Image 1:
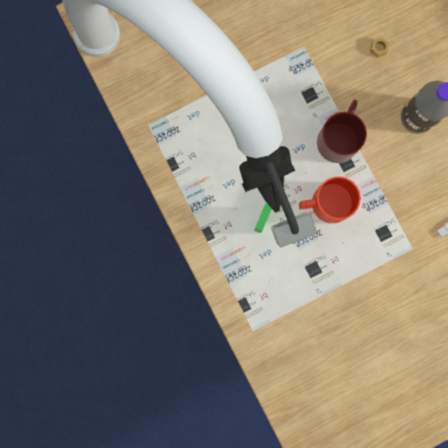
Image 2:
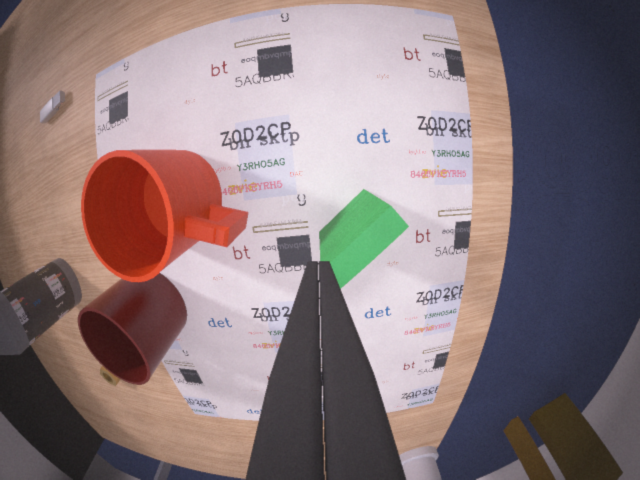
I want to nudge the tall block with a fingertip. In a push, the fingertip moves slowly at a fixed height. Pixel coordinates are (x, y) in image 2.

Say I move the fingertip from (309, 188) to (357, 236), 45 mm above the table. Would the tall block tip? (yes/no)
yes
